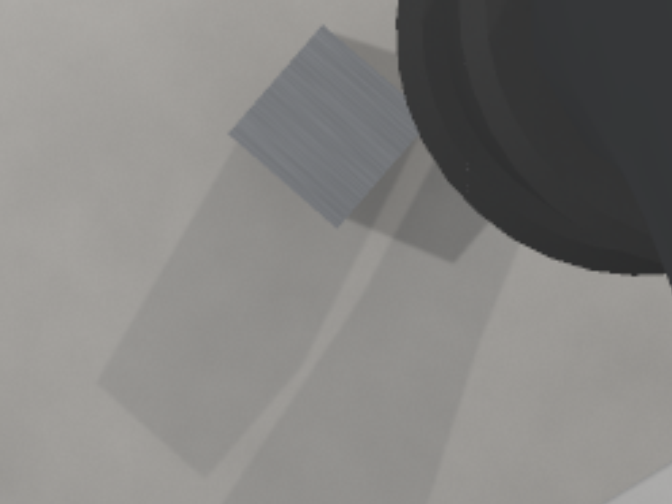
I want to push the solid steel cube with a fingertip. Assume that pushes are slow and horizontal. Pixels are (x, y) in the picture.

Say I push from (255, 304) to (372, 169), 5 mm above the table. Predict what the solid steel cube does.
It slides, and turns counterclockwise by about 40° (seen from above).
